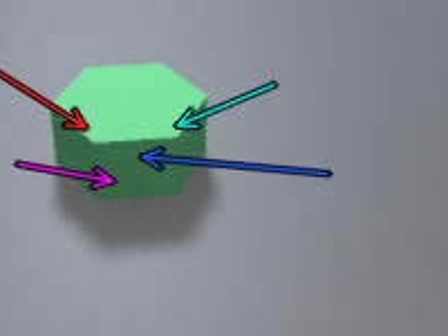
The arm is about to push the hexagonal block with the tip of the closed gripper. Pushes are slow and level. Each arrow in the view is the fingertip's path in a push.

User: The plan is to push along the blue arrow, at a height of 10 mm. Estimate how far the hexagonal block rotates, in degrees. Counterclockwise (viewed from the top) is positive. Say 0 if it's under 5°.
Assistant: -15
